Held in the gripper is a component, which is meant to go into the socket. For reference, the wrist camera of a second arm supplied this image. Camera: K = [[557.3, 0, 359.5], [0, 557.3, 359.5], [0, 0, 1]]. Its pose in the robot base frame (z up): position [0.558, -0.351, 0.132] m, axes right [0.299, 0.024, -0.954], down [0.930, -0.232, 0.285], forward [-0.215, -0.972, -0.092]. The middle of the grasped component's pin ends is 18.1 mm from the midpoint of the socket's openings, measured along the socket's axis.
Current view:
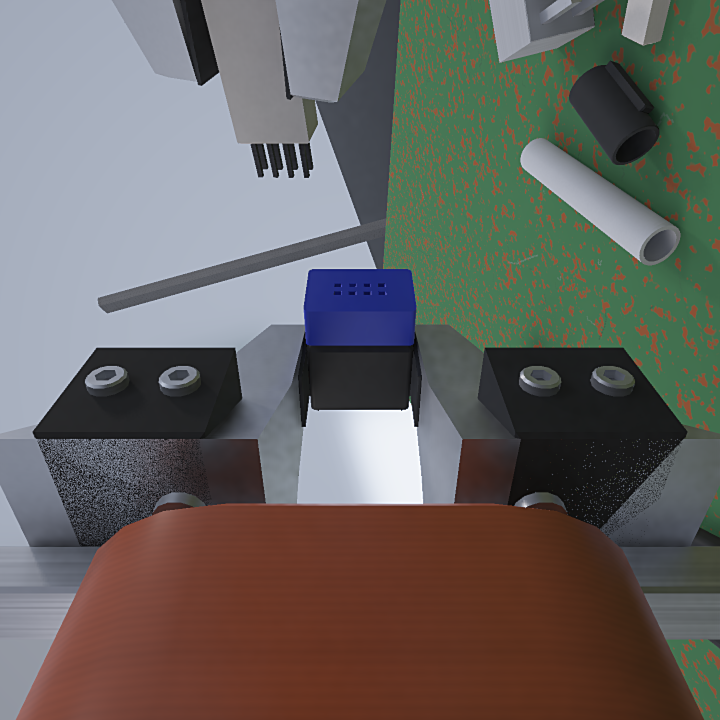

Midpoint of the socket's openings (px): (359, 288)
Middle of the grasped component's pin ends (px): (286, 172)
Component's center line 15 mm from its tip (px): (266, 73)
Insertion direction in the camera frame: [0.00, 0.77, 0.64]
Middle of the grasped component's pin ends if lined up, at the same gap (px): (359, 187)
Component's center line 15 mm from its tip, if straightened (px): (277, 69)
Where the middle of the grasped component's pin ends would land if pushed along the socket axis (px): (294, 271)
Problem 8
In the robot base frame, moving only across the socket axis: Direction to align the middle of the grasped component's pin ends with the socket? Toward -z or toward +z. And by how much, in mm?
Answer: 10 mm -z
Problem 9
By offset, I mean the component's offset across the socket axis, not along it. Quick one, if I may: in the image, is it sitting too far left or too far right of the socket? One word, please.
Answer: left
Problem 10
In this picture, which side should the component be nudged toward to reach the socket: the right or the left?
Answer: It should be nudged toward the right.
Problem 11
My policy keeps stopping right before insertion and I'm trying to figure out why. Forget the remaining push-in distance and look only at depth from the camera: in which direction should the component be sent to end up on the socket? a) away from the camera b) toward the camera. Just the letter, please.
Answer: b
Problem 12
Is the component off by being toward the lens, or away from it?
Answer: Away from the lens, 7 mm.
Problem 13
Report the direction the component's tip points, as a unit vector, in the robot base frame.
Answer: [0.51, -0.86, 0.05]
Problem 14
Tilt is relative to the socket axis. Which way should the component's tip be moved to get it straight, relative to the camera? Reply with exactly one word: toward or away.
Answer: toward
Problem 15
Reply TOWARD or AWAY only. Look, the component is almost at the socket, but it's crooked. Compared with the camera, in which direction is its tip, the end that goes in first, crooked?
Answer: AWAY
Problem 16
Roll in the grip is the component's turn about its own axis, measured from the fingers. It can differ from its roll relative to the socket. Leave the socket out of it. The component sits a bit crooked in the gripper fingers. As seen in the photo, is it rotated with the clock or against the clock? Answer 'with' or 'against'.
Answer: against
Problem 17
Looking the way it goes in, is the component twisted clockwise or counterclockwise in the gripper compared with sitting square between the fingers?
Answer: It's twisted counterclockwise in the gripper.
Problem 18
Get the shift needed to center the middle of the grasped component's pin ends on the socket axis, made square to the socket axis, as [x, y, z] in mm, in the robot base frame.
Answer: [8.1, 3.9, -9.8]
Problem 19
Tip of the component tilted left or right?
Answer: Right
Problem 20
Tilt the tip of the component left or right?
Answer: Left
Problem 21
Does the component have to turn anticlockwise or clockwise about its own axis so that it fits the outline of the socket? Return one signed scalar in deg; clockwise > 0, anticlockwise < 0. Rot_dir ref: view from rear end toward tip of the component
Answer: -10
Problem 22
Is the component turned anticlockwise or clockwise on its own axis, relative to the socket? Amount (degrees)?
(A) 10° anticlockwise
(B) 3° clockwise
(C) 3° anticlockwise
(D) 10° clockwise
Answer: D
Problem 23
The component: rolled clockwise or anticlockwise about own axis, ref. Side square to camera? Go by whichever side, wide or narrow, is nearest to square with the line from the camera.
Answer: Clockwise
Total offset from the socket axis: 13 mm
